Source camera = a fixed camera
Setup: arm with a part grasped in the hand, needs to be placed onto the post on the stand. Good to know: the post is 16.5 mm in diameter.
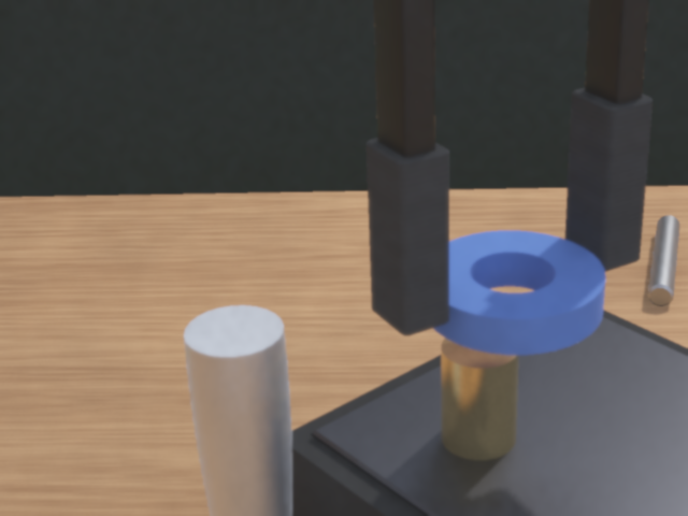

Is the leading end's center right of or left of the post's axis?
Right
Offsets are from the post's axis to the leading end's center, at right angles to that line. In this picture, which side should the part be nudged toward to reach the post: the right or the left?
It should be nudged toward the left.
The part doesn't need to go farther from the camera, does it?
Yes, it does.
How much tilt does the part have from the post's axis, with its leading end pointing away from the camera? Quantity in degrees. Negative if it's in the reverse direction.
1
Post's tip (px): (479, 347)
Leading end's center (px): (511, 307)
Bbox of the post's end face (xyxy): [441, 327, 518, 368]
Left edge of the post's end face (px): (441, 346)
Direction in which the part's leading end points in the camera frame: [0.04, 0.88, 0.47]
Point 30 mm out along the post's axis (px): (481, 220)
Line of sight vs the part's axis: 59°
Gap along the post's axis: 13 mm
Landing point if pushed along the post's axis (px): (510, 359)
